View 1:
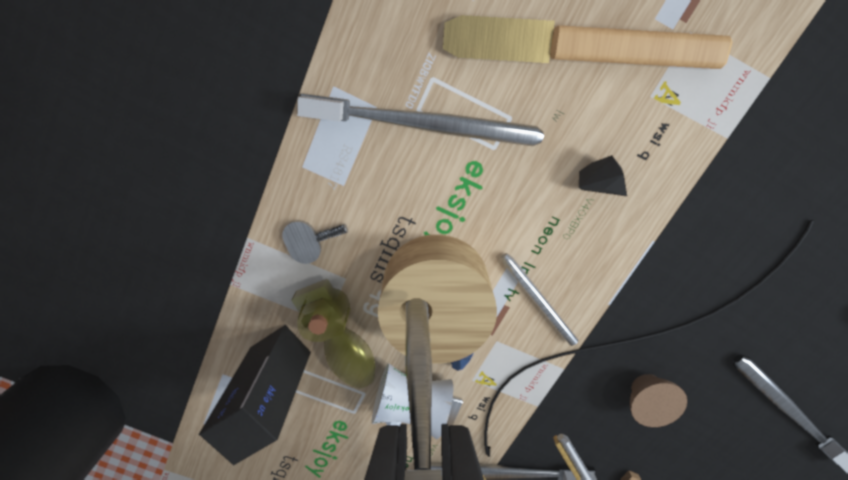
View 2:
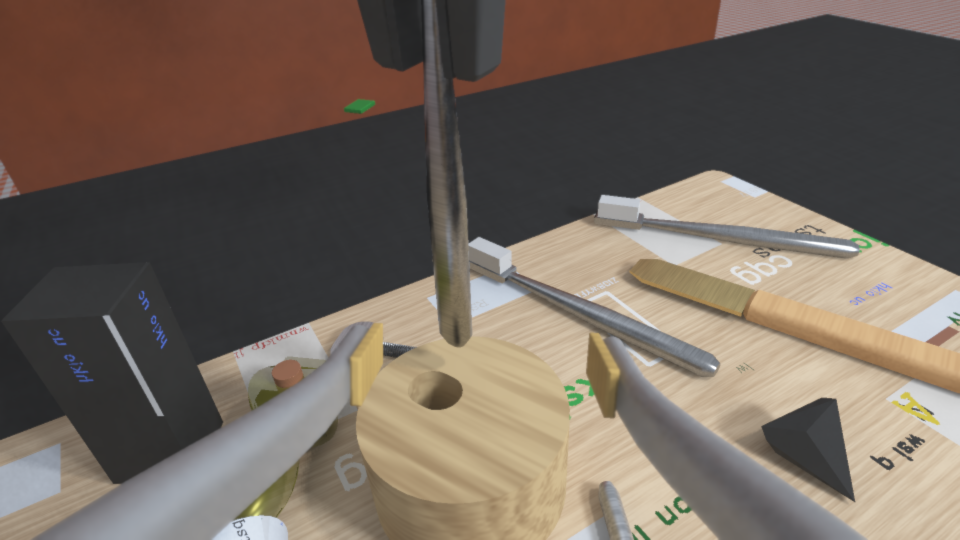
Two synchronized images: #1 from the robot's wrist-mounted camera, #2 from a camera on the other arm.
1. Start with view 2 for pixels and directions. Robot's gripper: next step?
Move the grasped item 8 mm left and 9 mm toward the camera. Then slide it straight in.
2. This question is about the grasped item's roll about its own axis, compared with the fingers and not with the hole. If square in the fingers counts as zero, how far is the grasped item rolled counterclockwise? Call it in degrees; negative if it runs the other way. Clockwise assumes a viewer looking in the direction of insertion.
0
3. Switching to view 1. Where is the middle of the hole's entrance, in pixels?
(415, 311)
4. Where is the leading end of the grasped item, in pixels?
(416, 302)
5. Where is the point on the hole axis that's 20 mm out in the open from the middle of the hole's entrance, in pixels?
(415, 332)
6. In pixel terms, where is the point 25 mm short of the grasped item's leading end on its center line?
(417, 329)
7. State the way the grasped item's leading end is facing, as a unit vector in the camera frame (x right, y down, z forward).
[-0.03, -0.37, 0.93]
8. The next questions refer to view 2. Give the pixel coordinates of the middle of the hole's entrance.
(435, 389)
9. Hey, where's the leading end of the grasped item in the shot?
(456, 341)
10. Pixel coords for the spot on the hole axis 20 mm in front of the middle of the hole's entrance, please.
(428, 342)
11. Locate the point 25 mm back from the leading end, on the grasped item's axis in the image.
(452, 278)
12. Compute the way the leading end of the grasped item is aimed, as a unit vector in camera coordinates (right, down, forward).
[0.03, 0.80, 0.60]
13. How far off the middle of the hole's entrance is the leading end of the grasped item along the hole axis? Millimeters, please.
11 mm
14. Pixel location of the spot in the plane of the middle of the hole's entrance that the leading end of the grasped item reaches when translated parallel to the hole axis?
(459, 366)
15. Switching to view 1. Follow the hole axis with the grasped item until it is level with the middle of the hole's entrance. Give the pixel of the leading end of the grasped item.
(416, 291)
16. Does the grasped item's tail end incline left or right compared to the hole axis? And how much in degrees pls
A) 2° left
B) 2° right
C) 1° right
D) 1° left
B
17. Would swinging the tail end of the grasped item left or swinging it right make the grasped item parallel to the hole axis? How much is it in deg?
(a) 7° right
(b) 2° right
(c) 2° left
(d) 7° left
c
